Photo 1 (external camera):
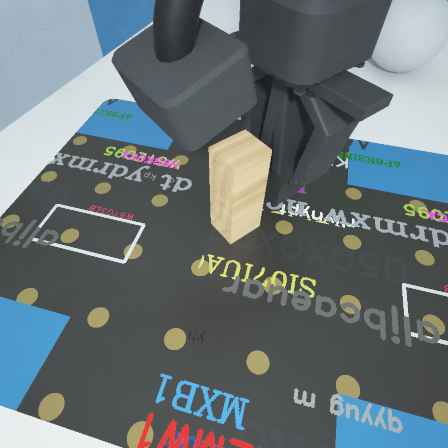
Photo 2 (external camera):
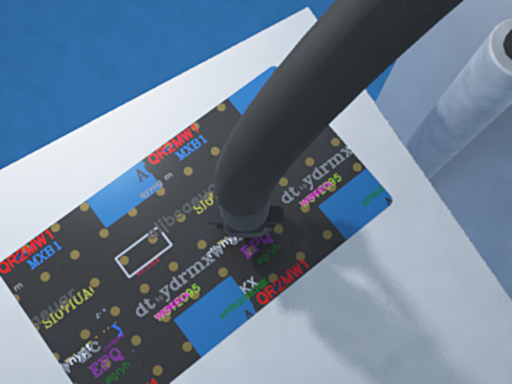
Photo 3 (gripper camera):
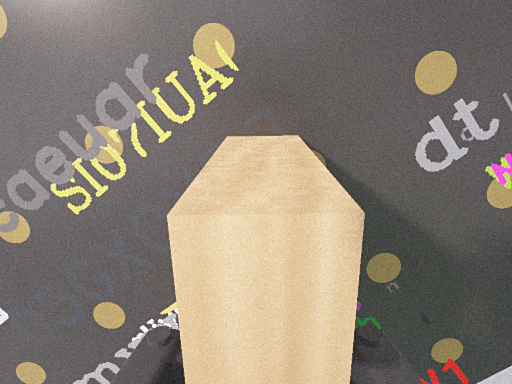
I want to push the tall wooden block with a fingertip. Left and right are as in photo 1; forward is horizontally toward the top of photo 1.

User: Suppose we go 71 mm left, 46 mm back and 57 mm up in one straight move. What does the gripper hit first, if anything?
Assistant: The tall wooden block
